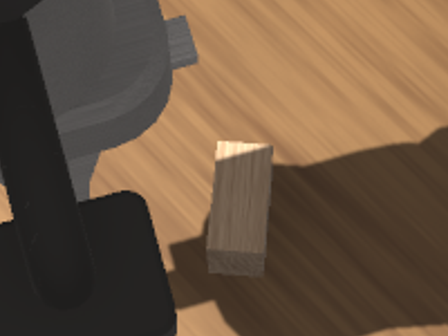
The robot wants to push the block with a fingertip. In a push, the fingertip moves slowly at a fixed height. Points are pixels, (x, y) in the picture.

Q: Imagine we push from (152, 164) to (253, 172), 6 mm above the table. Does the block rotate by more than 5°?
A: Yes.
